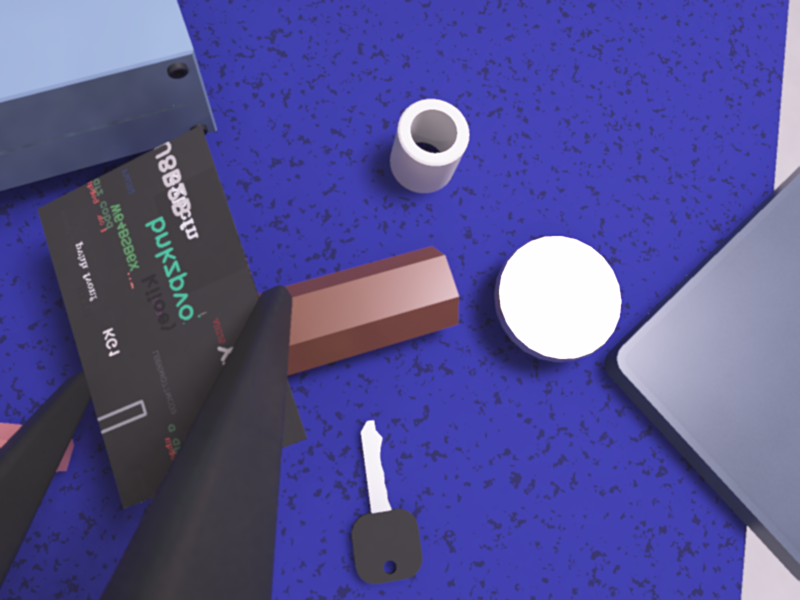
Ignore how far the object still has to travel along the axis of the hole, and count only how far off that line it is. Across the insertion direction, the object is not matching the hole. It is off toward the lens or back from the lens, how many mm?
Toward the lens, 6.2 mm.
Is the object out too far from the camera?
No
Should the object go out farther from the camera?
Yes
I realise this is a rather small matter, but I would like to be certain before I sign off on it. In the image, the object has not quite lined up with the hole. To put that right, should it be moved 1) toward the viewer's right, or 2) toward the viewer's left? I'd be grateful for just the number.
2
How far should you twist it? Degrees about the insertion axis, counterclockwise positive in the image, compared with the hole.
-23
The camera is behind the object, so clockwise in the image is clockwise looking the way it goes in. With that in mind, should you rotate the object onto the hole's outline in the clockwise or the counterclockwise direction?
Rotate it in the clockwise direction.
